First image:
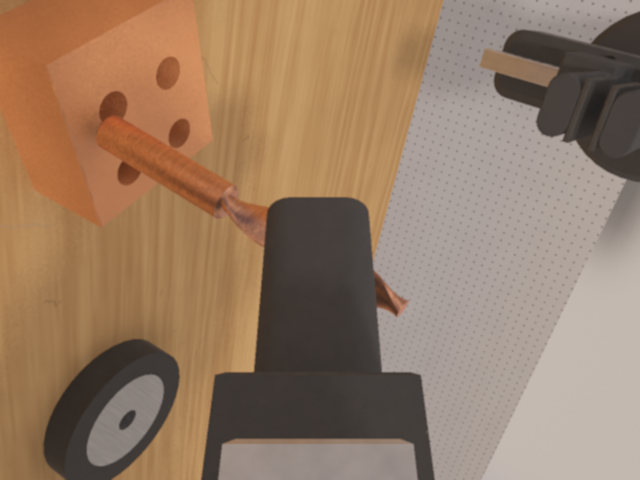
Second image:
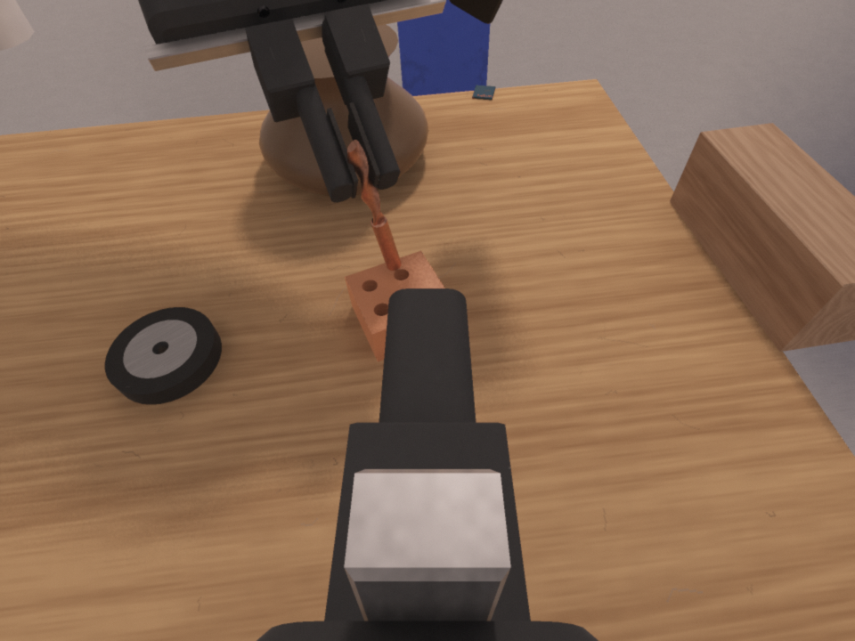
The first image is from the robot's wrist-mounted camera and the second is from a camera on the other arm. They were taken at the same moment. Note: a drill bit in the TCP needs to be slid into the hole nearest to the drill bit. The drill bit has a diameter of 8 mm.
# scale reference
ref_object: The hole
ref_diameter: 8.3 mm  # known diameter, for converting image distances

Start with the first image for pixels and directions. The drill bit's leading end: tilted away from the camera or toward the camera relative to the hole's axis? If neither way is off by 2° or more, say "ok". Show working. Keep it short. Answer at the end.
If it were straight, the drill bit would be seen about 47° from end-on
It's seen about 54° from end-on
Its tail end leans 54 - 47 = 7° away from the camera, so its leading end points toward the camera
So: Toward

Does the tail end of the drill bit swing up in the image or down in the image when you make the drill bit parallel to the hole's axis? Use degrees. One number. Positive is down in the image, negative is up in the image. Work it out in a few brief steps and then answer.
Leading end at [107, 130]
50 mm back along its center line: [291, 241]
If it were straight, that would be at [291, 218]
The difference has a component of 21.8 px down in the image
At about 5.07 px/mm, that's 21.8 / 5.07 = 4.3 mm
Its tail end leans asin(4.3 / 50) = 5° that way, so its leading end points up in the image
So: -5

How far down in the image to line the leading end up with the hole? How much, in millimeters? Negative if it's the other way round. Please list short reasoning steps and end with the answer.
Leading end at [107, 130], hole at [113, 108]
Gap along the axis ≈ 2.8 mm
Pushed straight in, it lands at [98, 126]
Its miss has a component of 22.1 px down in the image
Scale that way ≈ 4.44 px/mm
Offset = 22.1 / 4.44 = 5.0 mm
So: -5.0

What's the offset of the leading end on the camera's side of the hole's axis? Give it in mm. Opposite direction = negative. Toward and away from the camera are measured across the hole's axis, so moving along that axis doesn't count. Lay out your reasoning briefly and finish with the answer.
The first image: leading end at [107, 130], hole at [113, 108]
The second image: leading end at [394, 265], hole at [401, 274]
Let g be the gap along the axis, d the offset away from the first image's camera, and s the offset downward in the first image
s ≈ 5.0 mm
In the first image it looks 0.6 mm out along the axis: 0.73 g + 0.68 d - 0.02 s = 0.6
In the second image it looks 5.1 mm out along the axis: 0.69 g - 0.61 d + 0.38 s = 5.1
Solving: g = 2.8 mm, d = -2.0 mm
So: 2.0
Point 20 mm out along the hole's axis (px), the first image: [179, 139]
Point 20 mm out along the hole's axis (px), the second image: [398, 247]
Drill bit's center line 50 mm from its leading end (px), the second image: [369, 194]
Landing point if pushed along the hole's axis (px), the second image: [394, 269]
